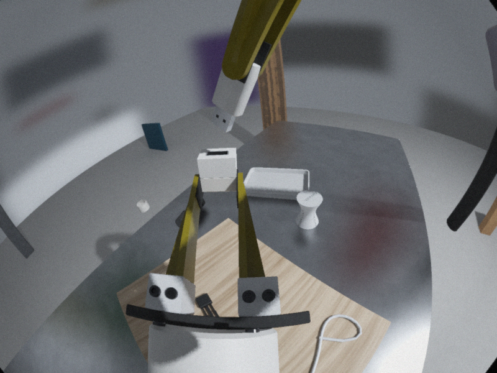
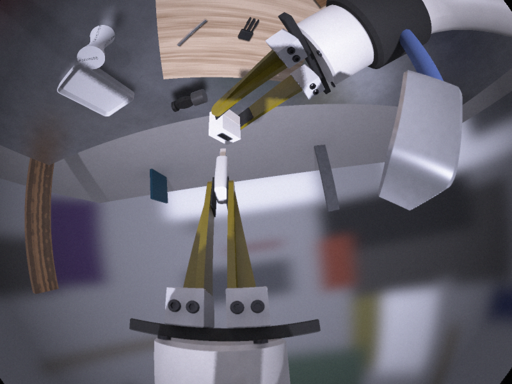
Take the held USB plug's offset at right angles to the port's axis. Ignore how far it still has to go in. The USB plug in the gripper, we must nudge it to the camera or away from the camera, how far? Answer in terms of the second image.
Away from the camera, 3.9 mm.
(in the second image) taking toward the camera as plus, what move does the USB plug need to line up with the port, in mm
-3.9 mm
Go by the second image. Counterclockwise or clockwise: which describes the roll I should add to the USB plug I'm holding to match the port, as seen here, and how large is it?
Counterclockwise, 36°.
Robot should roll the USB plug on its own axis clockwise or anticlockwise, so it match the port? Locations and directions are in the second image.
anticlockwise
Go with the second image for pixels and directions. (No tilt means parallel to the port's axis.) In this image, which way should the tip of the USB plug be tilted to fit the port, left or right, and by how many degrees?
Left, 3 degrees
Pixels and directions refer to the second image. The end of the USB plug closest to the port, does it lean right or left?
It leans right.
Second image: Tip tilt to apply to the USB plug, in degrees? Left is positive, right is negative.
+3°
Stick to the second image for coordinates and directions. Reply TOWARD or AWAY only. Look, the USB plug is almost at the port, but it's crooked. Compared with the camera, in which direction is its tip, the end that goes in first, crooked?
AWAY
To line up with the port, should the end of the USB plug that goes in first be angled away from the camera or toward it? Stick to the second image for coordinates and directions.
toward
